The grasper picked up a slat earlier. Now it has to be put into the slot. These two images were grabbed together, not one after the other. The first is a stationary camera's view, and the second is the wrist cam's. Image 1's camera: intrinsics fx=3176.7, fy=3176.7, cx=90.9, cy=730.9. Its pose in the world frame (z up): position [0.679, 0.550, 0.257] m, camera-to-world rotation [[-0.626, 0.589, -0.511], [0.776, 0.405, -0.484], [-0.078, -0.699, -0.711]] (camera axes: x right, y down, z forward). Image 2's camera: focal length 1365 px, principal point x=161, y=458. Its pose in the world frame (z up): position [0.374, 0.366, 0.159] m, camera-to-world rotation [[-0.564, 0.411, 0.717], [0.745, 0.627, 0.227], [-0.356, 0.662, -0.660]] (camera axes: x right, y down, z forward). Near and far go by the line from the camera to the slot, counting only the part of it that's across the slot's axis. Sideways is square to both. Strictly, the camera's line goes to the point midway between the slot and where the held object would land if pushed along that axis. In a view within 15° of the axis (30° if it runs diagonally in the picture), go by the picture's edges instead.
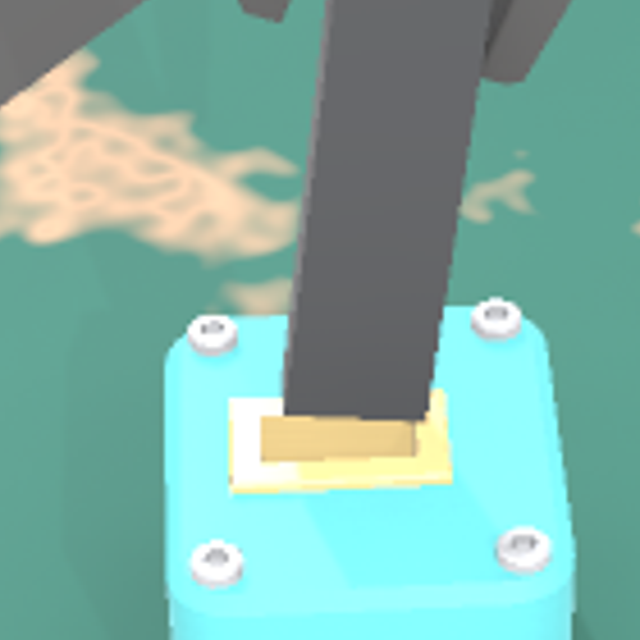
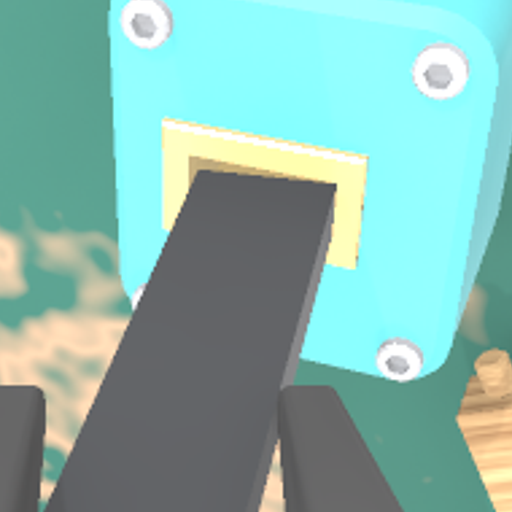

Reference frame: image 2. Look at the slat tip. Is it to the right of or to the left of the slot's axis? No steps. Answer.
Right
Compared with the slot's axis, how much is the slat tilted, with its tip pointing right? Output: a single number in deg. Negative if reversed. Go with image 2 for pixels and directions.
-5
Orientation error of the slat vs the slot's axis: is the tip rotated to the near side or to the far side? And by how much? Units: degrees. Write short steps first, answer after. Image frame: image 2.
Tip at x=265, y=201
50 mm back along its center line: x=166, y=483
If it were straight, that would be at x=90, y=509
The difference has a component of 53.3 px to the near side
At about 7.38 px/mm, that's 53.3 / 7.38 = 7.2 mm
Its back end leans asin(7.2 / 50) = 8° that way, so its tip points to the far side
=> Far side, 8 deg
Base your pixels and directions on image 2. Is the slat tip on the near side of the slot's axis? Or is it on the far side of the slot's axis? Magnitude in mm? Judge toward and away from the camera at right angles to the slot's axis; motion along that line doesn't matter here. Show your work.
Image 2: tip at x=265, y=201, slot at x=258, y=198
Image 1: tip at x=353, y=403, slot at x=338, y=435
Let g be the gap along the axis, d the offset away from image 2's camera, and s the offset to the right in image 2
s ≈ 0.9 mm
In image 2 it looks -0.1 mm out along the axis: 0.61 g + 0.79 d = -0.1
In image 1 it looks 3.5 mm out along the axis: 0.76 g - 0.6 d - 0.24 s = 3.5
Solving: g = 3.0 mm, d = -2.4 mm
=> Near side, 2.4 mm
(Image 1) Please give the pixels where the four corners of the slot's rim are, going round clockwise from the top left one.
x=259, y=416, x=414, y=408, x=418, y=455, x=261, y=463
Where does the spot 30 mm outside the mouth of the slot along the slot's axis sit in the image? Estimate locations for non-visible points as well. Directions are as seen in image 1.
x=331, y=210
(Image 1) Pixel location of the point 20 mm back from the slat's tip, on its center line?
x=374, y=243
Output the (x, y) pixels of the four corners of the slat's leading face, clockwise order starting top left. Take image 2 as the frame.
x=198, y=168, x=337, y=182, x=332, y=235, x=197, y=219
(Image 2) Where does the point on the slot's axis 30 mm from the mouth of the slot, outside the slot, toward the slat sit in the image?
x=165, y=359
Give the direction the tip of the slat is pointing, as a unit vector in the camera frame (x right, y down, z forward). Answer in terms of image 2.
[0.23, -0.61, 0.76]
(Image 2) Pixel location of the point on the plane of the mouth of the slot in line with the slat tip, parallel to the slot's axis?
x=273, y=187
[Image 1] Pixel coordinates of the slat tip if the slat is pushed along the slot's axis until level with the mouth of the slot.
x=353, y=424
